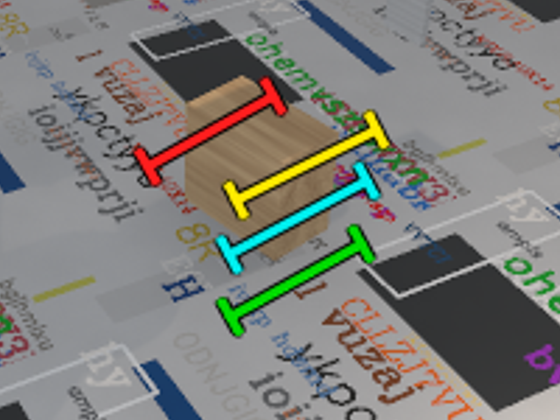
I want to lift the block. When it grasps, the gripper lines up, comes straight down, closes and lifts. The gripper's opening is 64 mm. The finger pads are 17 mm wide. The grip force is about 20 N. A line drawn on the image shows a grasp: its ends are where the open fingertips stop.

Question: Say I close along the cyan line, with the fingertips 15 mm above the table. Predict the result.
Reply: It's held firmly, and lifts cleanly.
